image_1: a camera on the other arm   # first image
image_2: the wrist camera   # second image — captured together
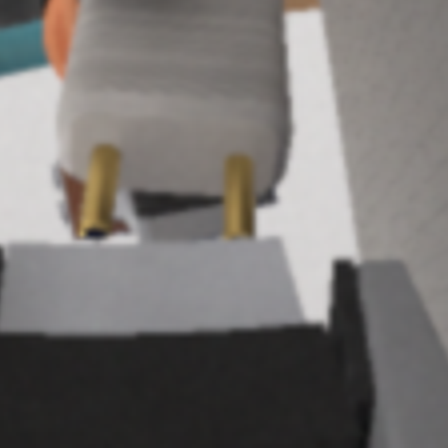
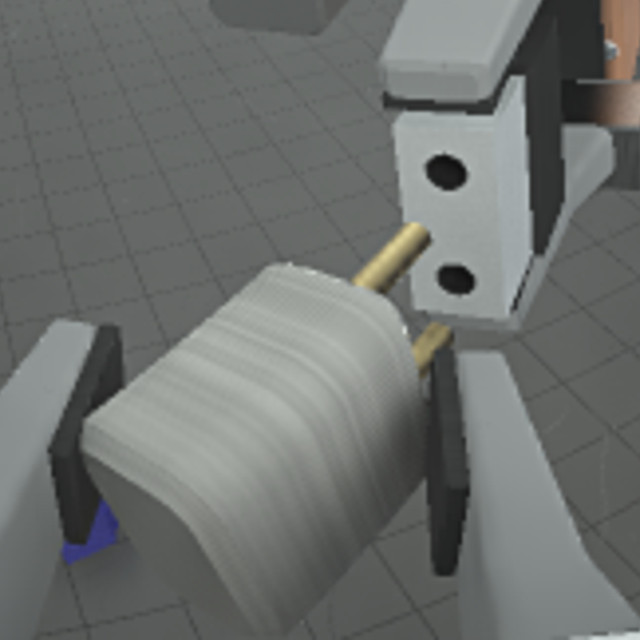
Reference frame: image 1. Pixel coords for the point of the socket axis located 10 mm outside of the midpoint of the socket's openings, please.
[142, 238]

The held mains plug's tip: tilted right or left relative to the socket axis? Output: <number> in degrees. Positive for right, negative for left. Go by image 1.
-7

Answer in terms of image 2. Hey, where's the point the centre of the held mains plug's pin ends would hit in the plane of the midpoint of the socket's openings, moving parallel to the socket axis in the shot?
[452, 245]

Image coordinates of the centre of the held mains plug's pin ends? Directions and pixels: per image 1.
[167, 240]

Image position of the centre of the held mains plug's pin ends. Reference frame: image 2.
[431, 284]

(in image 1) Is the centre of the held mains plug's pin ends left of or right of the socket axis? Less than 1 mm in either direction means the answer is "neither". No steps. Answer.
right

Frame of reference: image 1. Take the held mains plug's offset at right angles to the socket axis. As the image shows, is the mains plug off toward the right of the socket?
Yes

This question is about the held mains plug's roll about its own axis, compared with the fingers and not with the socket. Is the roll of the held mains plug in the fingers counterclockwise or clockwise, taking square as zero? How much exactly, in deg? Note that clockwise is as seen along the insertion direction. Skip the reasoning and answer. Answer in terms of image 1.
counterclockwise, 17°

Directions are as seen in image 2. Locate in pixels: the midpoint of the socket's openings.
[451, 228]

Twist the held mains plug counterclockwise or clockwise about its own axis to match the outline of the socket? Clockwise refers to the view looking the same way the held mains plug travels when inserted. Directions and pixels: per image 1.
clockwise

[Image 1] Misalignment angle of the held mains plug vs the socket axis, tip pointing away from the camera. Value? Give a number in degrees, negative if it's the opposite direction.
14

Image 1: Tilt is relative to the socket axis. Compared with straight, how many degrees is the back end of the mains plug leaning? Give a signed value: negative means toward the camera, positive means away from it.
-14°

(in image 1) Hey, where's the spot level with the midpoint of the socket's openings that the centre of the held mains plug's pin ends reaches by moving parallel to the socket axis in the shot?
[172, 283]

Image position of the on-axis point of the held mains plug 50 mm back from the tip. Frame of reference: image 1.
[182, 15]

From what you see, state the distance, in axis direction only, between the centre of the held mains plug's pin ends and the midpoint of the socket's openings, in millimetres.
9.3 mm

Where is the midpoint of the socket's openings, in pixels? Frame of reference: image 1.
[146, 283]
